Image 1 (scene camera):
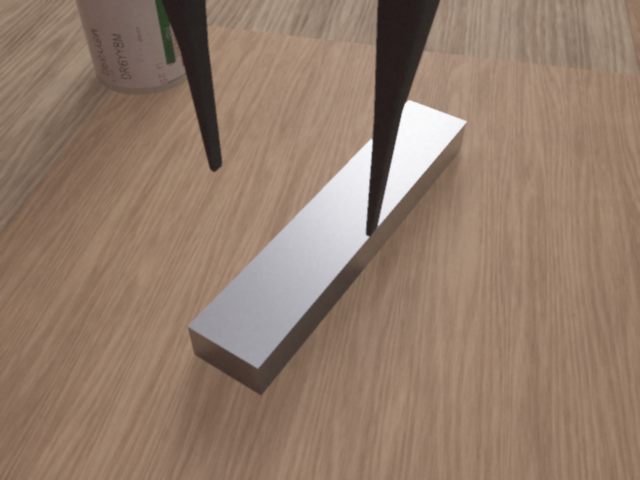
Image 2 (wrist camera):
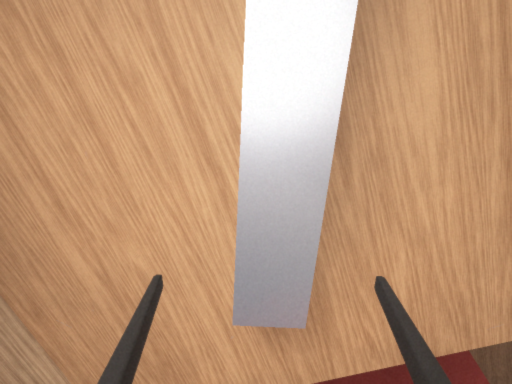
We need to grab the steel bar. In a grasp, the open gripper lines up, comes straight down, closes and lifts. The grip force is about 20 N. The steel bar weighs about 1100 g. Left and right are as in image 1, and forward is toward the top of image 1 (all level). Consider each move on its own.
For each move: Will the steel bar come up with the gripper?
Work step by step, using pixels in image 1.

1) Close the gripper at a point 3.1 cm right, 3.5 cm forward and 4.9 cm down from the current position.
Open fingertips: [296, 197] and [424, 250]
Their height above the table: 0.5 cm
Way in: clear.
The fingers overlap it by 1.5 cm from their tips.
Width at the pads: 3.5 cm
Once gripped, the pads press on it head-on.
Weight: about 1100 g
Center of mass: [347, 223], 0.7 cm horizontally from the middle of where it's gripped
The pads can hold that.
Answer: Yes

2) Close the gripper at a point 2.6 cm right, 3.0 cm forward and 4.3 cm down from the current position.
Open fingertips: [285, 194] and [414, 249]
Their height above the table: 1.1 cm
Way in: clear.
The fingers overlap it by 0.9 cm from their tips.
Width at the pads: 3.5 cm
Once gripped, the pads press on it head-on.
Weight: about 1100 g
Center of mass: [347, 223], 0.0 cm horizontally from the middle of where it's gripped
The pads can hold that.
Answer: Yes

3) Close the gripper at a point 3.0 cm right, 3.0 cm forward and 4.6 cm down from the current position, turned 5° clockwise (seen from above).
Open fingertips: [296, 196] and [418, 257]
Their height above the table: 0.8 cm
Way in: clear.
The fingers overlap it by 1.2 cm from their tips.
Width at the pads: 3.5 cm
Once gripped, the pads press on it head-on.
Weight: about 1100 g
Center of mass: [347, 223], 0.3 cm horizontally from the middle of where it's gripped
The pads can hold that.
Answer: Yes

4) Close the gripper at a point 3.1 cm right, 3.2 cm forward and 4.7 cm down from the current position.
Open fingertips: [295, 198] and [424, 251]
Their height above the table: 0.7 cm
Way in: clear.
The fingers overlap it by 1.3 cm from their tips.
Width at the pads: 3.5 cm
Once gripped, the pads press on it head-on.
Weight: about 1100 g
Center of mass: [347, 223], 0.5 cm horizontally from the middle of where it's gripped
The pads can hold that.
Answer: Yes

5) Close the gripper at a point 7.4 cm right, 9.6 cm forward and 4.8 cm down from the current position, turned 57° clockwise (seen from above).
Open fingertips: [419, 107] and [439, 188]
Their height above the table: 0.6 cm
Way in: clear.
The fingers overlap it by 1.5 cm from their tips.
They meet a corner or a slope.
That's too steep for friction to hold.
Answer: No

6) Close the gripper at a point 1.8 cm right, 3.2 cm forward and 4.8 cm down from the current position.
Open fingertips: [270, 199] and [397, 252]
Their height above the table: 0.6 cm
Way in: clear.
The fingers overlap it by 1.4 cm from their tips.
Width at the pads: 3.5 cm
Once gripped, the pads press on it head-on.
Weight: about 1100 g
Center of mass: [347, 223], 0.2 cm horizontally from the middle of where it's gripped
The pads can hold that.
Answer: Yes

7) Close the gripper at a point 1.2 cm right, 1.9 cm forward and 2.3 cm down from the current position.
Open fingertips: [253, 180] and [390, 237]
Their height above the table: 3.1 cm
Way in: clear.
Between the pads: nothing. They close 1.0 cm short of it.
Answer: No

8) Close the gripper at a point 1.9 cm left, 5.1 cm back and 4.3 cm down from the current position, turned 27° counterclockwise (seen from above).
Open fingertips: [152, 358] and [331, 368]
Their height above the table: 1.1 cm
Way in: clear.
The fingers overlap it by 0.9 cm from their tips.
They meet a corner or a slope.
That's too steep for friction to hold.
Answer: No
